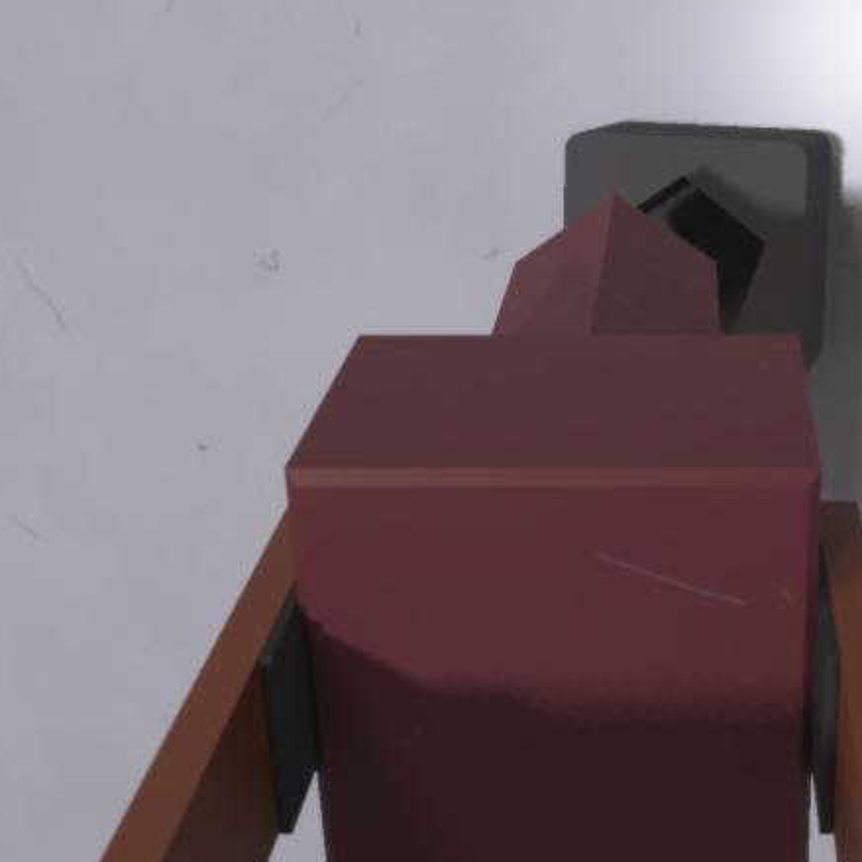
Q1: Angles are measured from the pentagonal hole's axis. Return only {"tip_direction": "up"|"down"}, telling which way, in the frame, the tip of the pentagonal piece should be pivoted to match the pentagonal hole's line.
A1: {"tip_direction": "down"}
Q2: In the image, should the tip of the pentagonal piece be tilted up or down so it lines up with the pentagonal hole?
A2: down
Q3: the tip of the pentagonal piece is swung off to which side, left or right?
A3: left
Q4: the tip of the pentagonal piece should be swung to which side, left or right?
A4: right
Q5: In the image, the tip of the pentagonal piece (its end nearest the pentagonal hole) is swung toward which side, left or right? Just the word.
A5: left
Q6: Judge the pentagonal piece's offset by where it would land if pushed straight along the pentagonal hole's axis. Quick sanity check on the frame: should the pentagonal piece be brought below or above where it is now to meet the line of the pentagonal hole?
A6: Below
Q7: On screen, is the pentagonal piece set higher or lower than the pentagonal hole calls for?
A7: higher
